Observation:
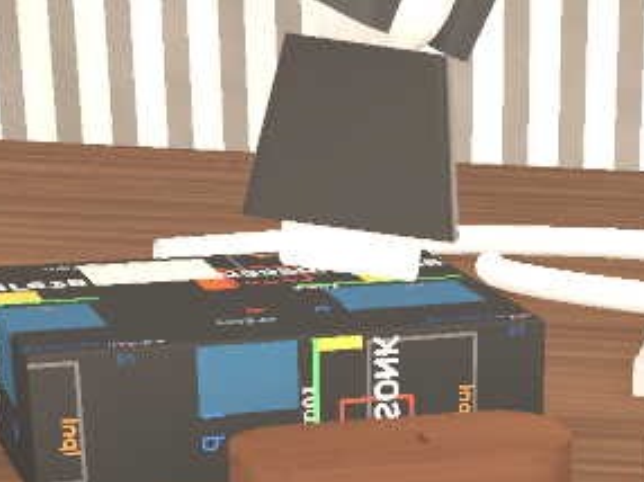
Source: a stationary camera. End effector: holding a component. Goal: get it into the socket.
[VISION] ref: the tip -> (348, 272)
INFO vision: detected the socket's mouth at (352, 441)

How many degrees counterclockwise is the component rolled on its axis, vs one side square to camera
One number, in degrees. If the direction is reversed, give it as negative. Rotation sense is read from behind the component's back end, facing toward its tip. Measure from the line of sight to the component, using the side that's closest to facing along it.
-5
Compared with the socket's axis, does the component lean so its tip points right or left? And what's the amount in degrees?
left, 7°
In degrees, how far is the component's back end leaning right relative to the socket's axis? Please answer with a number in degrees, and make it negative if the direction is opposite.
7
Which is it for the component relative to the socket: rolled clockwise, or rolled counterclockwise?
clockwise
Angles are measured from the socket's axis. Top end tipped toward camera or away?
away
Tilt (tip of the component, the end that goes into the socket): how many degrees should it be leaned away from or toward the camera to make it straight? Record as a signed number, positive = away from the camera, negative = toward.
9°
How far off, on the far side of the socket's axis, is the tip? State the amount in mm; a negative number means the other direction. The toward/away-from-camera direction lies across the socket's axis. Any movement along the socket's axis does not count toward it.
3
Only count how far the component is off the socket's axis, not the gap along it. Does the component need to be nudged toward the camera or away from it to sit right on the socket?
Toward it
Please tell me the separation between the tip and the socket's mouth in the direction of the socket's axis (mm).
23 mm
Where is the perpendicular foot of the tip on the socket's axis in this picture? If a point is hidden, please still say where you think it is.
(349, 276)
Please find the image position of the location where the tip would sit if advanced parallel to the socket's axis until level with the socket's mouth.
(352, 436)
